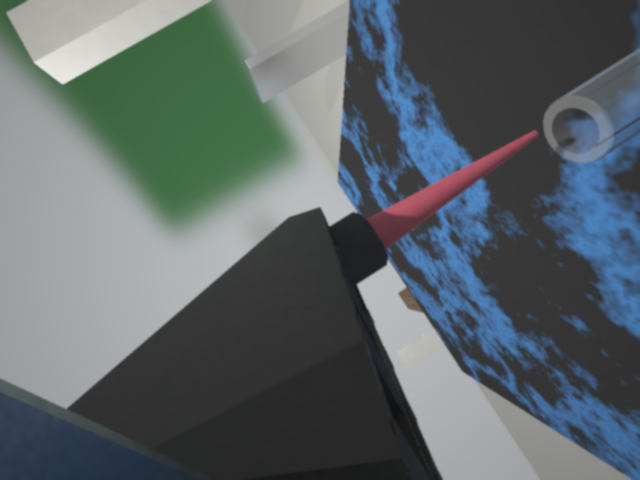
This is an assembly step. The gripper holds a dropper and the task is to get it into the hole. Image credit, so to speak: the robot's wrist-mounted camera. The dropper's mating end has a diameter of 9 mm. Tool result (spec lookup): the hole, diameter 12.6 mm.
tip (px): (535, 133)
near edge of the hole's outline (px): (594, 119)
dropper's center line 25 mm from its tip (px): (454, 185)
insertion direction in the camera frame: [0.85, -0.53, 0.06]
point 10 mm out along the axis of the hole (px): (542, 151)
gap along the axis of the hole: 9 mm
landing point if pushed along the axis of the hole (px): (565, 114)
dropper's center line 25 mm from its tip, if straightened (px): (454, 185)
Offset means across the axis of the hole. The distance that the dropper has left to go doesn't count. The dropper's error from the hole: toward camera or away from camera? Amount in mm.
Toward camera, 1 mm.
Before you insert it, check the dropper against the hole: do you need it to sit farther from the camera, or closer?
Farther
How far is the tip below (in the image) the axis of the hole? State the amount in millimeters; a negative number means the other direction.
-5
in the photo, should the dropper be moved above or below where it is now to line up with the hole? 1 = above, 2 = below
2
